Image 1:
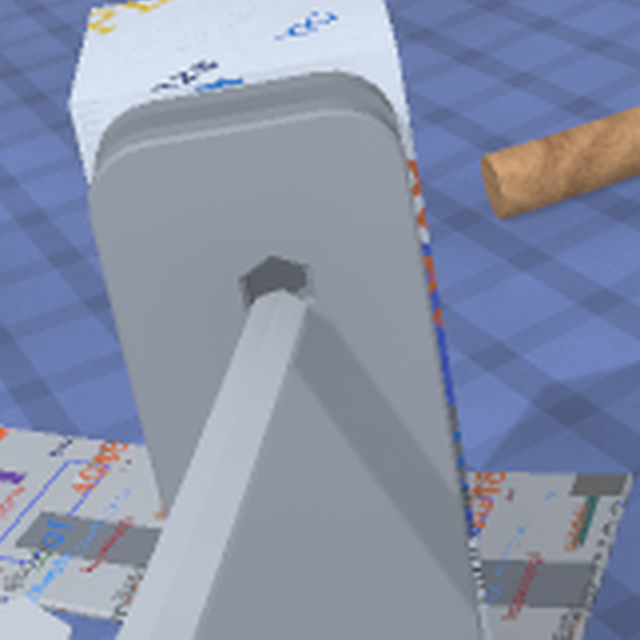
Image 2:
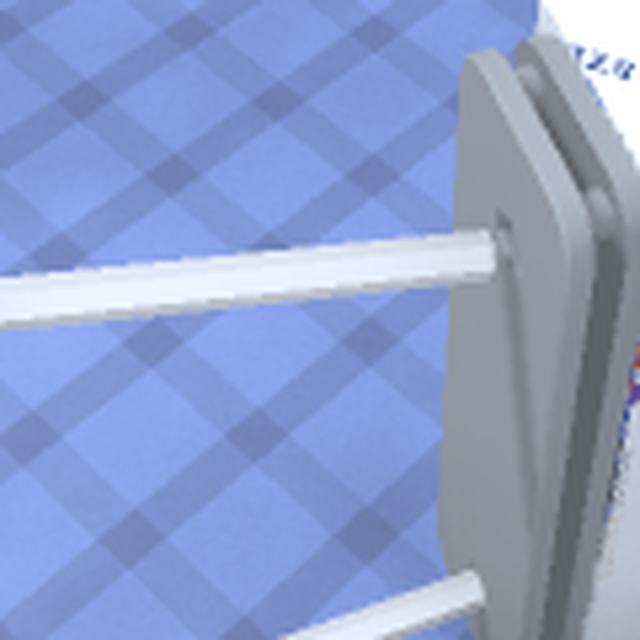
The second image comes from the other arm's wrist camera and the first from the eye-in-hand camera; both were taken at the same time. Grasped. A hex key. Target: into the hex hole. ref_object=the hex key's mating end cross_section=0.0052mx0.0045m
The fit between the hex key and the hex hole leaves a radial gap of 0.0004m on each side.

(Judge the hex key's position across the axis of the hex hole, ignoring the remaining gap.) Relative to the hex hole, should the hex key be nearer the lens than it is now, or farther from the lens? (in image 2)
Nearer

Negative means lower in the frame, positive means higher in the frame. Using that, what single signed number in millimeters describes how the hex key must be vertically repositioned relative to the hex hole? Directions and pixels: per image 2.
+0.7 mm

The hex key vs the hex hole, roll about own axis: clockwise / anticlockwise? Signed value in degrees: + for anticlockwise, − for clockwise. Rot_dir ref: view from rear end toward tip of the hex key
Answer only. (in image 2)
-13

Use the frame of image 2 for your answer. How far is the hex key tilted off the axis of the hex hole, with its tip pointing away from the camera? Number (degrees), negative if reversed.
-3

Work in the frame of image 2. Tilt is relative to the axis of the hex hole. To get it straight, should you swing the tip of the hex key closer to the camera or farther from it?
farther

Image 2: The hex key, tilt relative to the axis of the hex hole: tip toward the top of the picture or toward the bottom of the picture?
Down

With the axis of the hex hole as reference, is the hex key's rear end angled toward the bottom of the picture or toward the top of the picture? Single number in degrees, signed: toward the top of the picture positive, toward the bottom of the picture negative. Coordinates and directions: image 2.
+11

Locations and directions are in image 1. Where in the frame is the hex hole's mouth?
[278, 290]

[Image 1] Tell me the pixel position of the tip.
[280, 311]

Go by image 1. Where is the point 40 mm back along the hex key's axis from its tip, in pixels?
[179, 587]

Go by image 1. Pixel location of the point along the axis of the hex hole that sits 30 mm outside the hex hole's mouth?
[287, 491]

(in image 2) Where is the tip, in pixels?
[492, 254]

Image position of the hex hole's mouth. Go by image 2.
[507, 242]

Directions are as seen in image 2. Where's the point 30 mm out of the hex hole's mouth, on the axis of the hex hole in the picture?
[220, 328]

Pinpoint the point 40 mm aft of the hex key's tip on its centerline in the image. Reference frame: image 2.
[88, 296]

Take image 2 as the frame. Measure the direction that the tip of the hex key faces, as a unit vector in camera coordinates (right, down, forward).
[0.97, -0.07, 0.25]

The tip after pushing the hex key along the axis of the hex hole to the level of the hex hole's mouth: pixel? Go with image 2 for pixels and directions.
[507, 250]

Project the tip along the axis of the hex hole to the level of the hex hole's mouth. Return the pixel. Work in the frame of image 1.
[280, 302]

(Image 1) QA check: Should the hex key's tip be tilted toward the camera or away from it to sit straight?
The tip should be tilted 2° toward the camera.

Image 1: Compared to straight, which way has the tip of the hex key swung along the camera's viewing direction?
Away from the camera
